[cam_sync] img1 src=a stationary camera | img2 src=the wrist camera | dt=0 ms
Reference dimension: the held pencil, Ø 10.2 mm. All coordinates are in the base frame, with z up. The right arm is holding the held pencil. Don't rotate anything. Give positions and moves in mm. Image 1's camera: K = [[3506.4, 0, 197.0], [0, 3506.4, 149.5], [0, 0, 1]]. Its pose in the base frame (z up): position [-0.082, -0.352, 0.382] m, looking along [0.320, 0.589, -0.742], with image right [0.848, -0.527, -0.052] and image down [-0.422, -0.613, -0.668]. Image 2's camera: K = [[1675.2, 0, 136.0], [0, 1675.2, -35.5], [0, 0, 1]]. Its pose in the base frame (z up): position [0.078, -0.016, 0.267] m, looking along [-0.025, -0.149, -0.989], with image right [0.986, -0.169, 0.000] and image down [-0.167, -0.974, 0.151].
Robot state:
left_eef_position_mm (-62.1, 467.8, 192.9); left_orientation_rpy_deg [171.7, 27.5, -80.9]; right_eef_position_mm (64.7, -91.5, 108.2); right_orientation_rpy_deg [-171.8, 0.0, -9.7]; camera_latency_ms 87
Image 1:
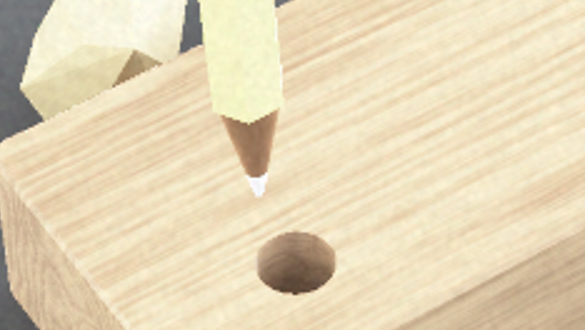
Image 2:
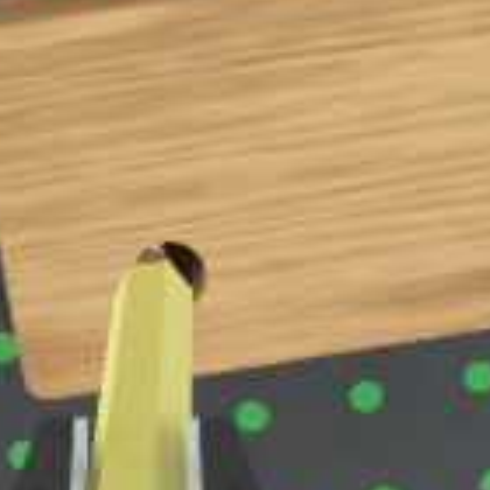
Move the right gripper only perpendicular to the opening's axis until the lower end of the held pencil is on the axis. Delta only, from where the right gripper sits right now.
(0.8, -7.1, 0.0)
